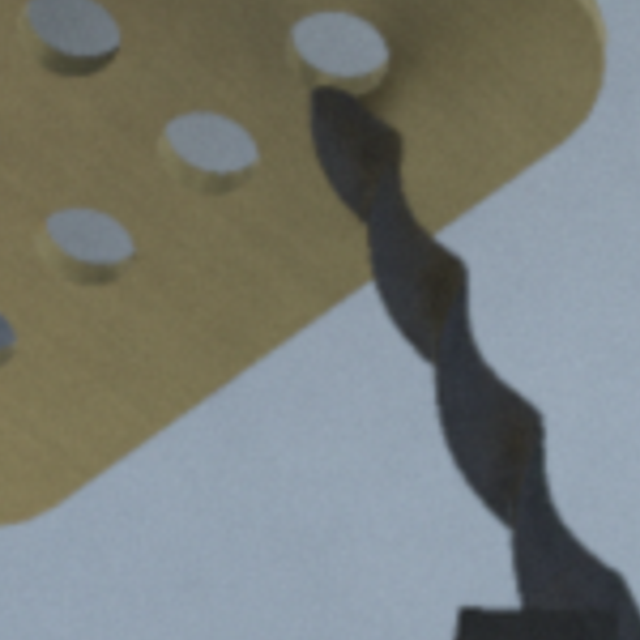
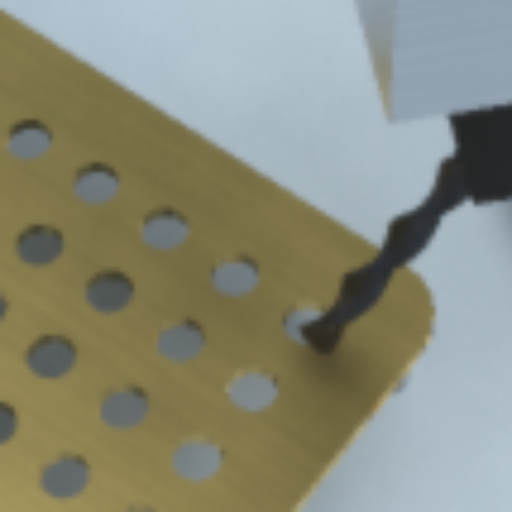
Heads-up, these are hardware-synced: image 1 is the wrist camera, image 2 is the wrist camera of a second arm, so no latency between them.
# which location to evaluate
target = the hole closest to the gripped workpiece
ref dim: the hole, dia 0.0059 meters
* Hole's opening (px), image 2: (307, 321)
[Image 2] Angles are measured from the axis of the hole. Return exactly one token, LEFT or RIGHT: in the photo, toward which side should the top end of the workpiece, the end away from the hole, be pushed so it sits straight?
LEFT
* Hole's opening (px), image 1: (336, 55)
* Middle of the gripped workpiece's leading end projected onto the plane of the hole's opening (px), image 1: (344, 99)
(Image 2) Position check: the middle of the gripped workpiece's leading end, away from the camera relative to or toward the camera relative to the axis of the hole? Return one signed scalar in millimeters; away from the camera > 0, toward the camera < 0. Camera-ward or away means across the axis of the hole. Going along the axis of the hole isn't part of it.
-3.0
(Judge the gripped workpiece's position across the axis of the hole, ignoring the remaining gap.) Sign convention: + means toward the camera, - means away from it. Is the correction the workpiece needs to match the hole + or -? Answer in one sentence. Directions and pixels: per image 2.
The correction is -.
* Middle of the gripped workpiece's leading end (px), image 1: (341, 109)
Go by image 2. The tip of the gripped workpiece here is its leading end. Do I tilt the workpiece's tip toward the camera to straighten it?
No.
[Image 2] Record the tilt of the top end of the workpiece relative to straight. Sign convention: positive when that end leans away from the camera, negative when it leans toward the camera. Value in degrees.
4°
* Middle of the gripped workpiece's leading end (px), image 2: (315, 340)
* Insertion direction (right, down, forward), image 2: [0.02, 0.56, 0.83]
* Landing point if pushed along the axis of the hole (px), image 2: (315, 343)
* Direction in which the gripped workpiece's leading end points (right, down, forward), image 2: [-0.39, 0.56, 0.73]
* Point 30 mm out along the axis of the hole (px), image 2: (309, 193)
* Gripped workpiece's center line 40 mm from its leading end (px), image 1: (566, 582)
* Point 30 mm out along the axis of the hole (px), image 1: (234, 397)
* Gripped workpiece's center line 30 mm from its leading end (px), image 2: (427, 211)
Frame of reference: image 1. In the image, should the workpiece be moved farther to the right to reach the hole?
No
